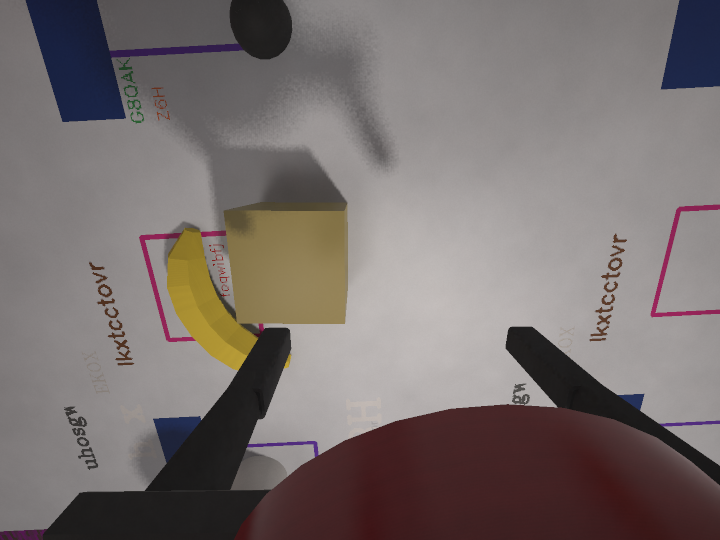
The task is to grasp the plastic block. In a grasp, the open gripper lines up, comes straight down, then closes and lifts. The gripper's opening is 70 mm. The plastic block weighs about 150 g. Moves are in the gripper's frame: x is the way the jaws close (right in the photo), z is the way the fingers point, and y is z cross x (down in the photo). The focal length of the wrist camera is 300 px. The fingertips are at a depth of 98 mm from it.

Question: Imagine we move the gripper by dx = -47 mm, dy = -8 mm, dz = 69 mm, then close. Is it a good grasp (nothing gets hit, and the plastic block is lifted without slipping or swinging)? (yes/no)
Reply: yes
